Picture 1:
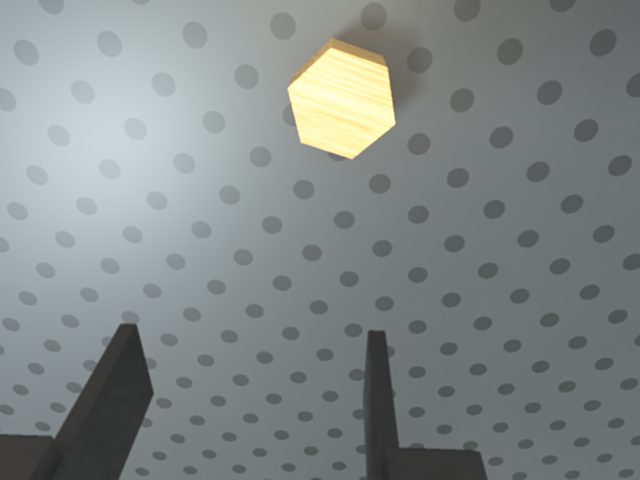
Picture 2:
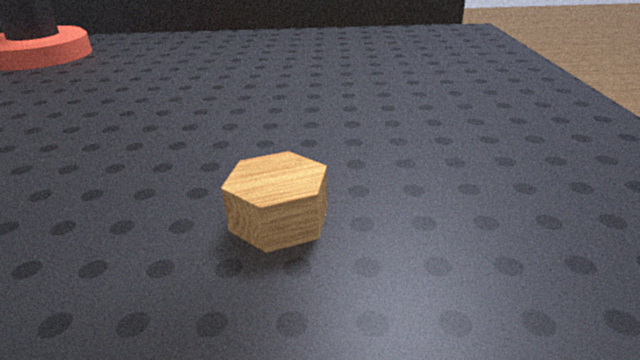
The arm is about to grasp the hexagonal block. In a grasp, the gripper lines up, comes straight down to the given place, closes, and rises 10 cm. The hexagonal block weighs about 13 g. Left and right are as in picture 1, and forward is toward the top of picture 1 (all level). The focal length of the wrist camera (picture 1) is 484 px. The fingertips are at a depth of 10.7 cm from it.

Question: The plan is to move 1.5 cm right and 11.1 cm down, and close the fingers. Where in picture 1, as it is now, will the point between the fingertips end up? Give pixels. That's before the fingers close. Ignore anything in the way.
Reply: (330, 164)

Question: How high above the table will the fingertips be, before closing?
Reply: 1.0 cm

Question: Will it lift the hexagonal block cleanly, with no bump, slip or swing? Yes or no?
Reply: No

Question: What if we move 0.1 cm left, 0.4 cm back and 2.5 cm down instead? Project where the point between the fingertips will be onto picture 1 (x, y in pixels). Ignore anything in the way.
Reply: (264, 304)

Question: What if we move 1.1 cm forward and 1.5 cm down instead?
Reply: (261, 278)

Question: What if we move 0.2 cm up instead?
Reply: (254, 368)
